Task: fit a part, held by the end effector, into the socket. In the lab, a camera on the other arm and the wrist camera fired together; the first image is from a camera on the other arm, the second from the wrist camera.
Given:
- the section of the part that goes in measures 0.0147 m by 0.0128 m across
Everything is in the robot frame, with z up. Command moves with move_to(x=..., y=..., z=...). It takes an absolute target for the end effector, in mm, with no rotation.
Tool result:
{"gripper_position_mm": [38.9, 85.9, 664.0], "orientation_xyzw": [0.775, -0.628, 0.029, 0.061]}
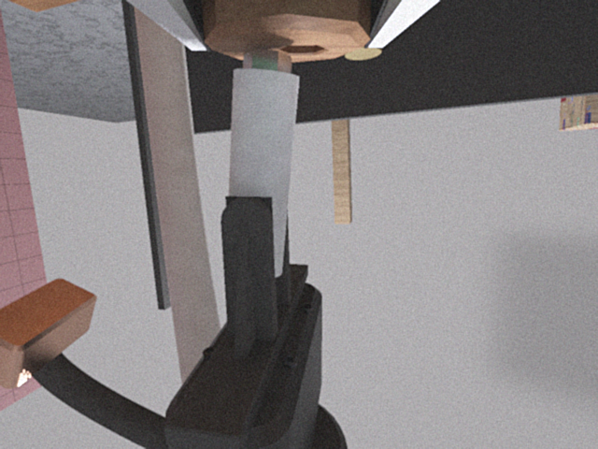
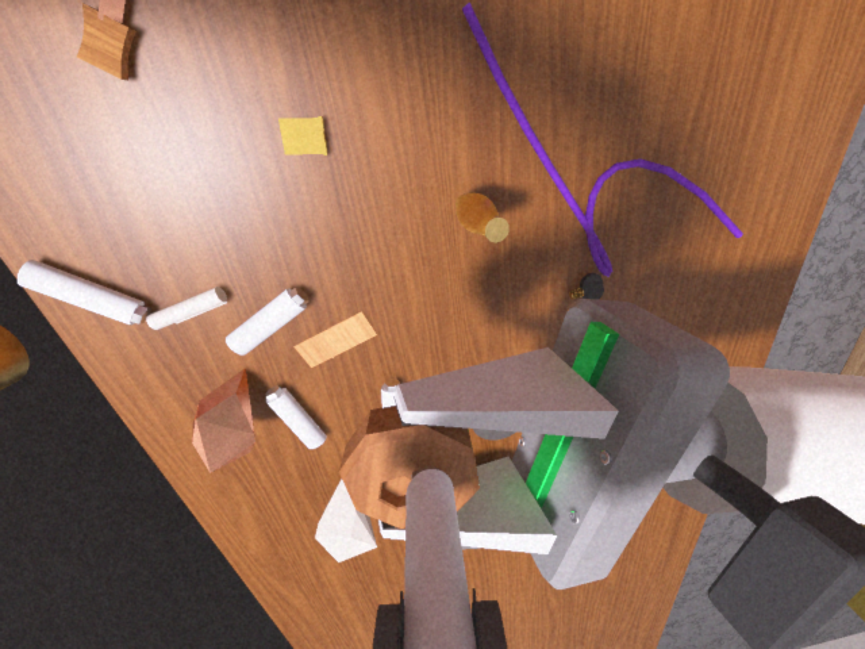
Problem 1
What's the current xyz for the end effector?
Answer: [38.9, 85.9, 664.0]
